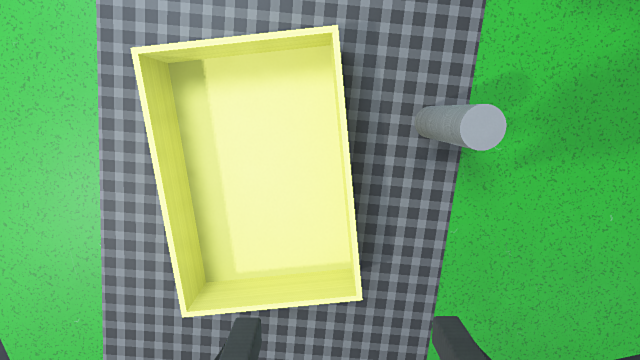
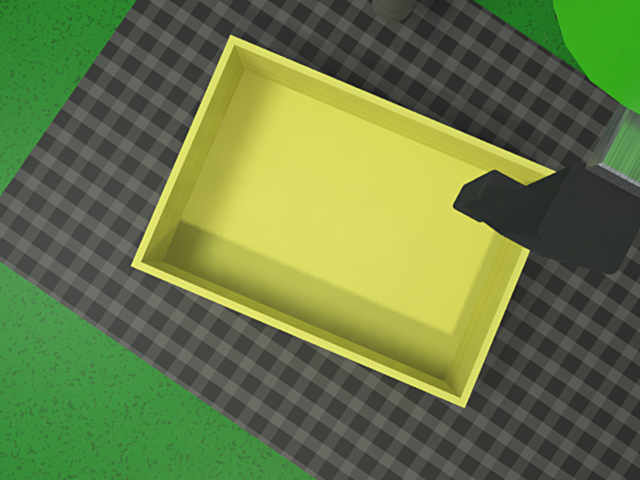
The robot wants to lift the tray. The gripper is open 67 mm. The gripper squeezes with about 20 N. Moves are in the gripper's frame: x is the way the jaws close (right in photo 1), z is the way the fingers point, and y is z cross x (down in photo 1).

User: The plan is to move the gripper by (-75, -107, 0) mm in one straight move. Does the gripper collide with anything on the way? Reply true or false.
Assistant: false
